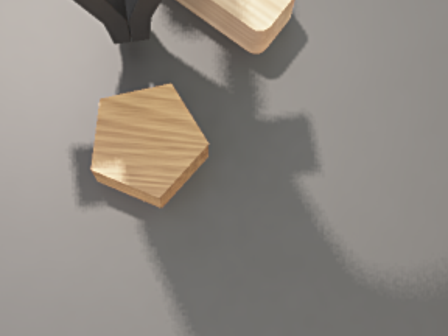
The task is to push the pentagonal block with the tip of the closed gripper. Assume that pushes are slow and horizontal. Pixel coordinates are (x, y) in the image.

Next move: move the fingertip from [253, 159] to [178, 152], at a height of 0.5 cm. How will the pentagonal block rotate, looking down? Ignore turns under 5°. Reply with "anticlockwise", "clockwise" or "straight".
straight

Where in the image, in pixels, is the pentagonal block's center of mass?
[147, 145]
